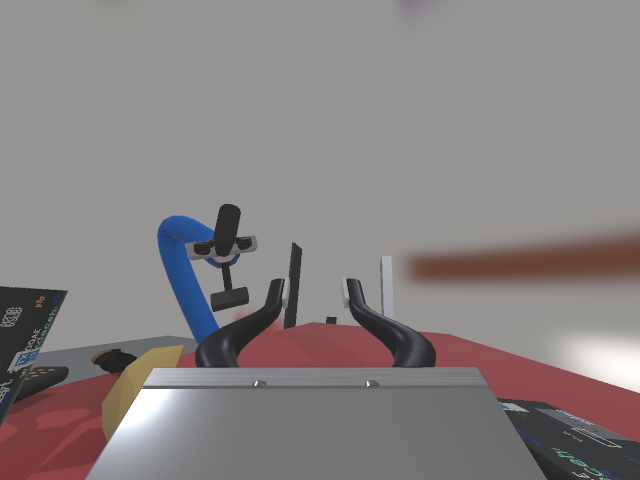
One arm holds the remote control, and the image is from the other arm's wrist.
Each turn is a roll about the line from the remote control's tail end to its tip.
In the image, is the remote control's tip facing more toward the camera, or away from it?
toward

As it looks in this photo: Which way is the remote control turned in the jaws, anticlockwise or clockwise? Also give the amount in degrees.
18° clockwise
